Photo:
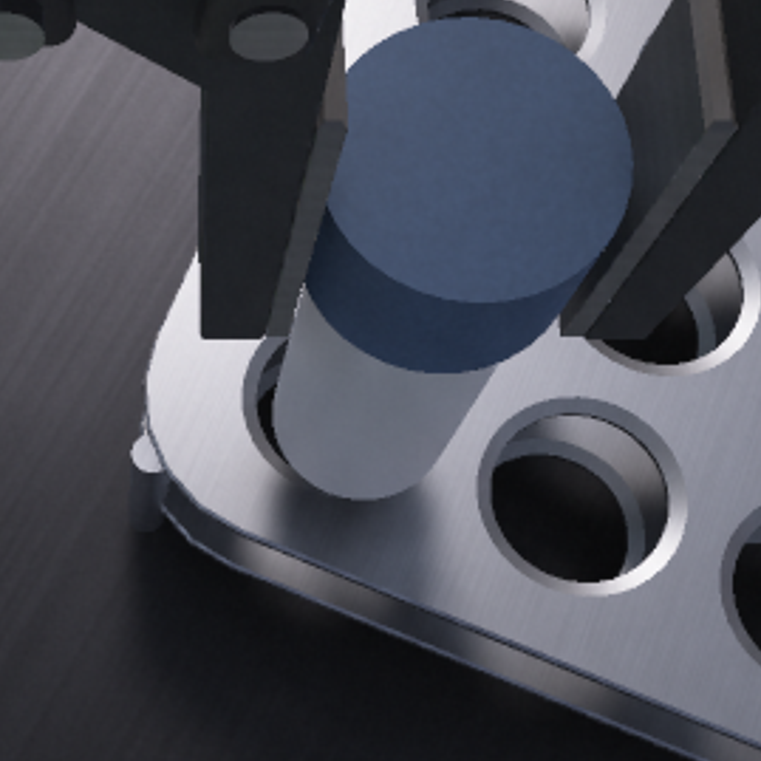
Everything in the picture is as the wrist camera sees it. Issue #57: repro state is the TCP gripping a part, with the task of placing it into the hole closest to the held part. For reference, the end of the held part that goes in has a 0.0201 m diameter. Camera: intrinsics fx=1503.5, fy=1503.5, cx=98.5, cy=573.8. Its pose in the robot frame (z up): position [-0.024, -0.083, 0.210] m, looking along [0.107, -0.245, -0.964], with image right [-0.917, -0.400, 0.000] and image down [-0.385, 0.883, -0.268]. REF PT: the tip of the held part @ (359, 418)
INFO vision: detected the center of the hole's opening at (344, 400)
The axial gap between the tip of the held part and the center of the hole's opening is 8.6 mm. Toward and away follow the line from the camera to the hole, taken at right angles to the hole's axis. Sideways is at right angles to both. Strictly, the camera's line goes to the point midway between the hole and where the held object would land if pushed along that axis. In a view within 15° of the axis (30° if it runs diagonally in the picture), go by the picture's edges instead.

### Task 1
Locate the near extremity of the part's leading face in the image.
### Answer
(329, 487)
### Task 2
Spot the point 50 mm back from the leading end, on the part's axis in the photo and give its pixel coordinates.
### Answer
(449, 212)
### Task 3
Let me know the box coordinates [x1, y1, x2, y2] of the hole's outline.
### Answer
[256, 319, 432, 483]
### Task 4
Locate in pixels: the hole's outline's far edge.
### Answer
(377, 326)
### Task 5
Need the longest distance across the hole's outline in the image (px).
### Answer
177 px
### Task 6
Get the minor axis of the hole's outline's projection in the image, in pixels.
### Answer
162 px
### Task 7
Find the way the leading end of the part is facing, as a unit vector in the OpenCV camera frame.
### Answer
[0.02, 0.24, 0.97]
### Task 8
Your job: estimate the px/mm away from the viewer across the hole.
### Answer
7.7
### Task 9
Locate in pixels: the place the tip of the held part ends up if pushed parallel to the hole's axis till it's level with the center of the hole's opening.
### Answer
(347, 444)
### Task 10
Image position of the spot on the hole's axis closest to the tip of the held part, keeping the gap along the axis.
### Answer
(356, 372)
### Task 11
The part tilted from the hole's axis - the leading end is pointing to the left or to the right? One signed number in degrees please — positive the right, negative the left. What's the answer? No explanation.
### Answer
0
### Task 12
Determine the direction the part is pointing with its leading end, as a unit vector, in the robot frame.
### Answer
[-0.01, -0.04, -1.00]
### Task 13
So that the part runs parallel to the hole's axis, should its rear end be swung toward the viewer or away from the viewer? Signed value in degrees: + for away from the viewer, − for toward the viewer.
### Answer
2
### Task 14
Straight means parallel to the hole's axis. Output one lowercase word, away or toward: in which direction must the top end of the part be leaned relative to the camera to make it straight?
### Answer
away
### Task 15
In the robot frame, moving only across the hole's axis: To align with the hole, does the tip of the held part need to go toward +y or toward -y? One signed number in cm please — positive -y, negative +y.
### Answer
0.52
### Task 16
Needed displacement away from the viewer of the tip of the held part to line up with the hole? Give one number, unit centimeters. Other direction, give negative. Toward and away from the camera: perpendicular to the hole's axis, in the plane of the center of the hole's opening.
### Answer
0.52
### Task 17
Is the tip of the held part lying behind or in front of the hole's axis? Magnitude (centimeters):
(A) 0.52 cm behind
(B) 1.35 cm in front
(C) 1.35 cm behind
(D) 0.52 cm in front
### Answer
D
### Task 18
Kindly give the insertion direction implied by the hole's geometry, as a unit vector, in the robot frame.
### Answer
[0.00, 0.00, -1.00]
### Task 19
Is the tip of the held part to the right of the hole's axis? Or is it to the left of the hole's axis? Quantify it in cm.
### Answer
right, 0.24 cm
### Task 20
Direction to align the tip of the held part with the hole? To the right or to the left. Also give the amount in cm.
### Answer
left, 0.24 cm
